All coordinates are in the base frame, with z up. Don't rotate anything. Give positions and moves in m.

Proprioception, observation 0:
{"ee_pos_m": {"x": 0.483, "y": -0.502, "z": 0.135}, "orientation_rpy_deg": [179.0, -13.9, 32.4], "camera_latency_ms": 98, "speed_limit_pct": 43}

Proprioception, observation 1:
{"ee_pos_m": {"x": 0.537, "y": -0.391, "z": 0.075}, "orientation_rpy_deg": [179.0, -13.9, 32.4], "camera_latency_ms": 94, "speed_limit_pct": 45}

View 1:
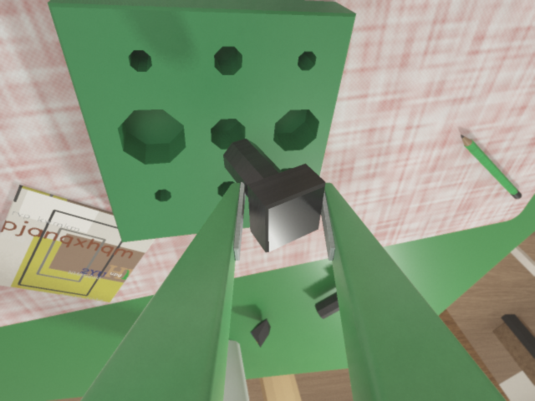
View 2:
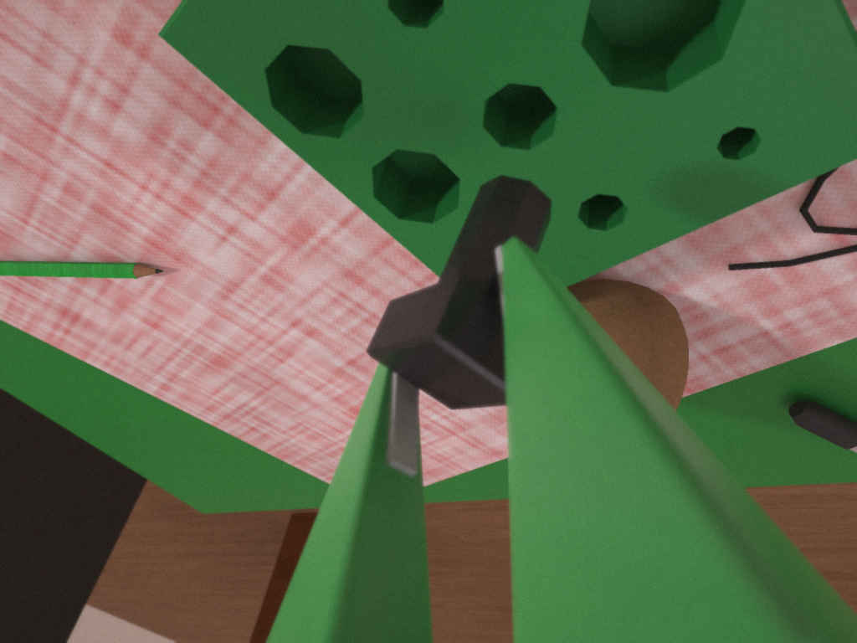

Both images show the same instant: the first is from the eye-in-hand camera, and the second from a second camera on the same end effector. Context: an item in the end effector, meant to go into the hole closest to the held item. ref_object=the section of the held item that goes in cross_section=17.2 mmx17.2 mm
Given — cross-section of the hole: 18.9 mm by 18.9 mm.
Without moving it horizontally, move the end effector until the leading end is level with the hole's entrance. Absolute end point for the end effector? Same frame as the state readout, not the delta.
{"x": 0.537, "y": -0.391, "z": 0.047}
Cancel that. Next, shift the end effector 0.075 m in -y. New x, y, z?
{"x": 0.537, "y": -0.466, "z": 0.075}
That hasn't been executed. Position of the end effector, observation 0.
{"x": 0.483, "y": -0.502, "z": 0.135}
